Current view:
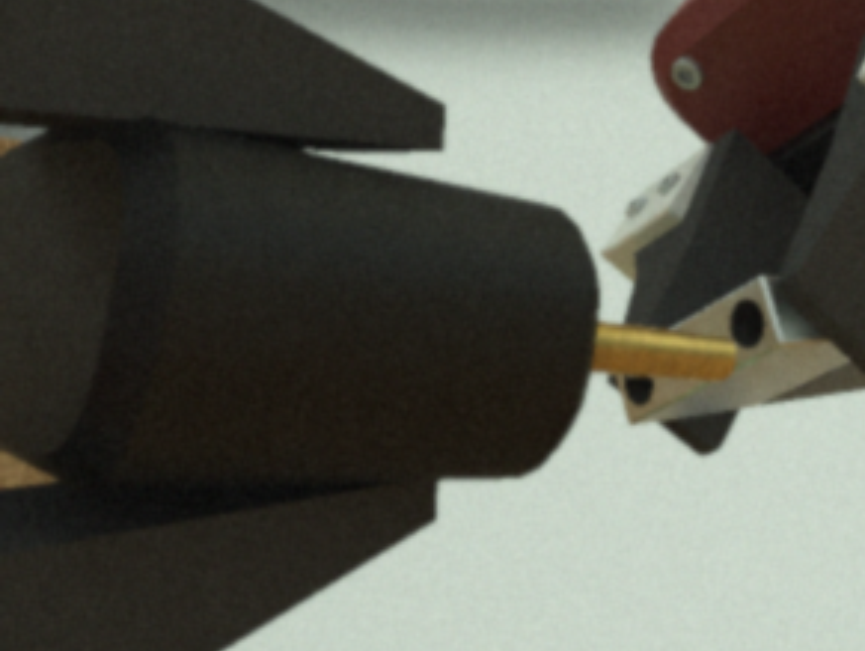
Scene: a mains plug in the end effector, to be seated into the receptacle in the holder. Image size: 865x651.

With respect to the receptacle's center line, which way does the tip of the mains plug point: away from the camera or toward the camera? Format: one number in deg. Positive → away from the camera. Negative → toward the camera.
+1

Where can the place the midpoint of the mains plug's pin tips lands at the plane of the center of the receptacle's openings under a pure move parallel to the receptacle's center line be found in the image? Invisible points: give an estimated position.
(711, 345)

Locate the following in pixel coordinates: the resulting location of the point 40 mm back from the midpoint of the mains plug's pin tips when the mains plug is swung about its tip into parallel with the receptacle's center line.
(196, 388)

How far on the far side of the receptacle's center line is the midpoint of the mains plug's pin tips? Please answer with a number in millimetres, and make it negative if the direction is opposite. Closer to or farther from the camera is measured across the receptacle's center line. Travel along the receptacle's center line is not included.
-3.5

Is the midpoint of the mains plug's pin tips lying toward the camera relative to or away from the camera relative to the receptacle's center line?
toward

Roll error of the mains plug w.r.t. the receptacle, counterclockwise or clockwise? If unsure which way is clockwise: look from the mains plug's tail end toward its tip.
clockwise

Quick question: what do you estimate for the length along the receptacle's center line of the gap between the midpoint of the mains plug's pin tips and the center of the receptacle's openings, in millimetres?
6.8 mm

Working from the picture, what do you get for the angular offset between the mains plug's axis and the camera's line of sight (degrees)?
51°

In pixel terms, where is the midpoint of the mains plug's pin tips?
(659, 349)

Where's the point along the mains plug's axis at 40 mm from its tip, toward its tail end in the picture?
(203, 304)

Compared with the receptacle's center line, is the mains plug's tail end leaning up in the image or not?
yes

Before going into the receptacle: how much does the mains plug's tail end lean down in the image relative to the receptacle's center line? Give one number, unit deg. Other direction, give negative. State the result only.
-8

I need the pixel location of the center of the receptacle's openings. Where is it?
(690, 354)
